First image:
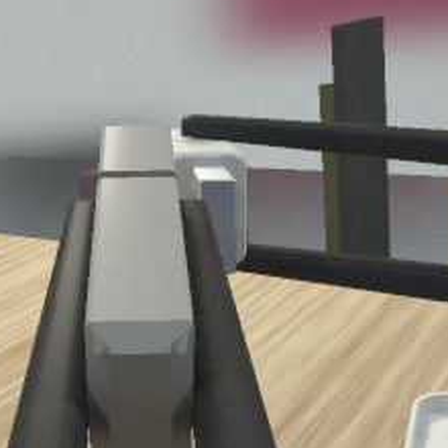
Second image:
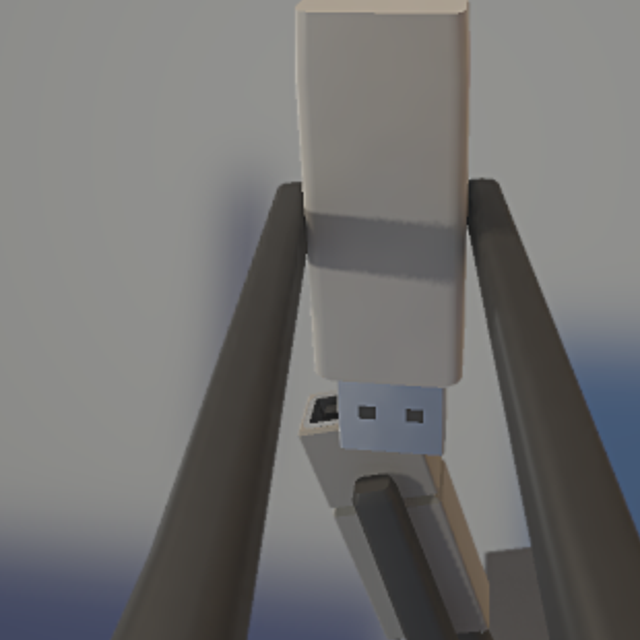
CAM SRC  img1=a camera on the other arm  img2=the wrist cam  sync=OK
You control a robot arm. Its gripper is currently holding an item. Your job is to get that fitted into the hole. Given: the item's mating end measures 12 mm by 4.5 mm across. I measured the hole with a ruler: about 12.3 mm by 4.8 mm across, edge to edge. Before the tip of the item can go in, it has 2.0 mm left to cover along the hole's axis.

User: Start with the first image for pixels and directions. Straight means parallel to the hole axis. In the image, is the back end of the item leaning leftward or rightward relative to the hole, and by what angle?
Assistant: Leftward, 2°
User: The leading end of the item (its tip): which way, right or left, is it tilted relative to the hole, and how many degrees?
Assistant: Right, 2°
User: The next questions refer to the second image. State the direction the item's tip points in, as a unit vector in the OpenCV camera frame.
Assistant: [0.02, 0.92, 0.40]
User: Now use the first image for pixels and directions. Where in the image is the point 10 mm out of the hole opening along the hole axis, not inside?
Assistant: (136, 152)
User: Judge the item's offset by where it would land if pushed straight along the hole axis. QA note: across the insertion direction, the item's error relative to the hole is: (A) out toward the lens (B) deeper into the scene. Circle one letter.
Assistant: B
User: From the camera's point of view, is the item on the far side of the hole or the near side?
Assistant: The far side
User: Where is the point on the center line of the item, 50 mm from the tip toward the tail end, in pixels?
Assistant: (188, 171)
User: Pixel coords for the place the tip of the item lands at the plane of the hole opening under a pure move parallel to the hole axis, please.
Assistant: (219, 235)
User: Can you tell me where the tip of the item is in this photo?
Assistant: (217, 227)
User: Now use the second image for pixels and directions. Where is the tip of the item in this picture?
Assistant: (393, 439)
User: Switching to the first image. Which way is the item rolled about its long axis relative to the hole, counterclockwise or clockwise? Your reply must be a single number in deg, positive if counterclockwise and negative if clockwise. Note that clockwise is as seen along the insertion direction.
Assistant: 0
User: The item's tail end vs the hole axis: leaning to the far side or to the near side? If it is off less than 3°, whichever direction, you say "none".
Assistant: Far side
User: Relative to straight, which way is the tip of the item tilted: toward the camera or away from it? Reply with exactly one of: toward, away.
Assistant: toward
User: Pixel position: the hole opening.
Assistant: (137, 185)
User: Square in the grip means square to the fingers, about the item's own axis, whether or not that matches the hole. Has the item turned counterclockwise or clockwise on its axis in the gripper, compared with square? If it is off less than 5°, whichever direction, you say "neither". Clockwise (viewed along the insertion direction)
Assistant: Clockwise
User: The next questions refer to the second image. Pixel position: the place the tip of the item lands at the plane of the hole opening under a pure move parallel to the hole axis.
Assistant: (398, 452)
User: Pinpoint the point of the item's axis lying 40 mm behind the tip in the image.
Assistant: (387, 120)
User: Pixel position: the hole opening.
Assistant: (356, 404)
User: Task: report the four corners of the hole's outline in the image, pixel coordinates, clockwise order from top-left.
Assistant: (315, 399), (403, 384), (400, 409), (308, 424)
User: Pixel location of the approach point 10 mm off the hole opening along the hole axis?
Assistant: (332, 342)
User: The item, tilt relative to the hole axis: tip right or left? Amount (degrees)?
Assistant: Left, 15°
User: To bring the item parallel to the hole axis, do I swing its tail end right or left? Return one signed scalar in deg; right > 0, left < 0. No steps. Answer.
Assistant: -15
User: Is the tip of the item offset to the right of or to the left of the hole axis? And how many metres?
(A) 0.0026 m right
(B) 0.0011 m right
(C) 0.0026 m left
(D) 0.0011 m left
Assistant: A
